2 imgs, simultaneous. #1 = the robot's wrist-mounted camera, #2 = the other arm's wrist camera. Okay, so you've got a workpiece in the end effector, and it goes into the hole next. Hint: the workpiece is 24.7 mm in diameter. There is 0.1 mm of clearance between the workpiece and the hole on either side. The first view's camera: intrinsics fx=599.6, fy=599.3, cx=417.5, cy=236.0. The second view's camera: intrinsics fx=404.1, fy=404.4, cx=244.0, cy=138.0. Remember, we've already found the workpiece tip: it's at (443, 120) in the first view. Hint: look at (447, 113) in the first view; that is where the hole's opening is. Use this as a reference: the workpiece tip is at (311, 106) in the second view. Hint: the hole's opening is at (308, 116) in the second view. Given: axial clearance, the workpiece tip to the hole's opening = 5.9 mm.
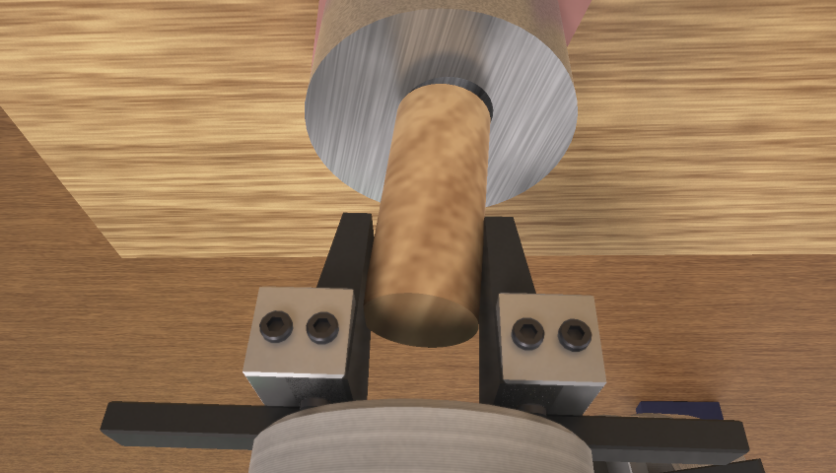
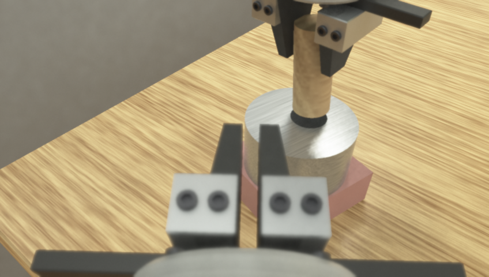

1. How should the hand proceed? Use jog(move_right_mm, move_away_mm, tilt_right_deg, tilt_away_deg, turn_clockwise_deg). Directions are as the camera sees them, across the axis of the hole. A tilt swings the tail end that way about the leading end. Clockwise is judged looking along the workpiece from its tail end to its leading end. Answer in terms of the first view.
jog(1.1, 3.0, 5, -2, 0)

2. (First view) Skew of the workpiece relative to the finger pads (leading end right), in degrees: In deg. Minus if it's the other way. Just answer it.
+4

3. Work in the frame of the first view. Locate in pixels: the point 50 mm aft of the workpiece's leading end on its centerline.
(423, 284)

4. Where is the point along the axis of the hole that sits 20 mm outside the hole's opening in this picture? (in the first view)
(447, 167)

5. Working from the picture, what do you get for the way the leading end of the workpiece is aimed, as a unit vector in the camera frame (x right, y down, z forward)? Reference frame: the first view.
[0.11, -0.82, 0.56]

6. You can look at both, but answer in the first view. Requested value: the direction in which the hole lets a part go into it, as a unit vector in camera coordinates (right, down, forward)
[0.03, -0.81, 0.59]

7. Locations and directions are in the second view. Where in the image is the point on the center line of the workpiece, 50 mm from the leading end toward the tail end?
(314, 37)

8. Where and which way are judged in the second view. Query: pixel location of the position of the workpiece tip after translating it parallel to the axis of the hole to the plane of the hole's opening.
(309, 113)

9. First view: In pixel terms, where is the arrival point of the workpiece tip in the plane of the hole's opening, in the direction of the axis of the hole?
(443, 105)

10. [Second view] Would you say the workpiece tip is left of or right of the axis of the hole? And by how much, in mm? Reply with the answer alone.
right, 0.4 mm

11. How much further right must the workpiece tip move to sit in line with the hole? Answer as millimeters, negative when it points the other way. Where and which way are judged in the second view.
-0.4
